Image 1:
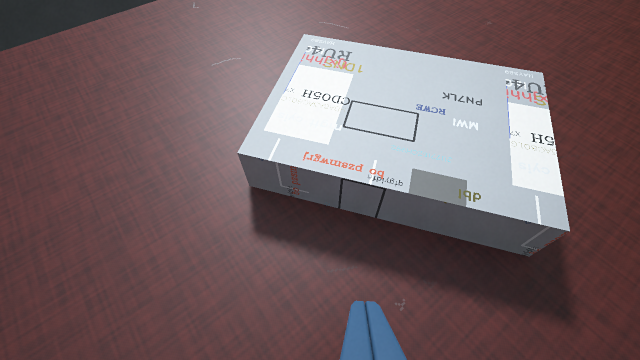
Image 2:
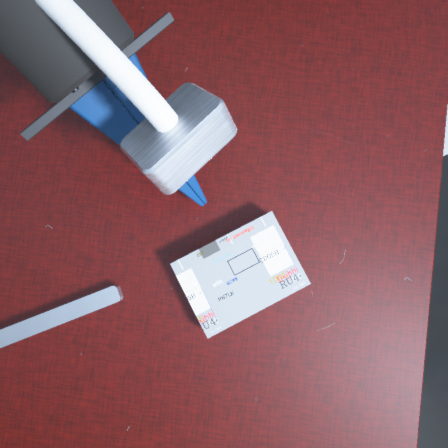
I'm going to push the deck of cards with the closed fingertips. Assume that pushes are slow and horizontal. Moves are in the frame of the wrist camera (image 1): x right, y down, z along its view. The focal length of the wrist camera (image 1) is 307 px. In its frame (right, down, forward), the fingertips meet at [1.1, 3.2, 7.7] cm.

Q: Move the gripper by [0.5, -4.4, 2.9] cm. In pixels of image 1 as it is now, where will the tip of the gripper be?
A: [367, 145]

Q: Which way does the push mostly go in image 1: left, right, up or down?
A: up

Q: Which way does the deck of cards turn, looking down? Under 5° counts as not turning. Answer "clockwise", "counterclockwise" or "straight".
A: clockwise
